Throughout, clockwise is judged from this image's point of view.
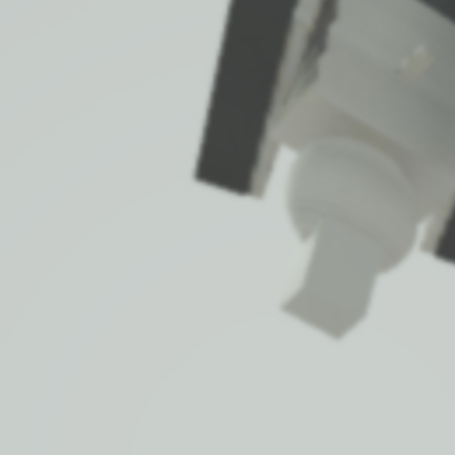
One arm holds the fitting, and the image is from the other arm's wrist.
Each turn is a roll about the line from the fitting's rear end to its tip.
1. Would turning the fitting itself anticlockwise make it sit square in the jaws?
yes
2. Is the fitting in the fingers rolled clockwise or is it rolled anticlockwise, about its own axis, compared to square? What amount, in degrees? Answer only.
18° clockwise
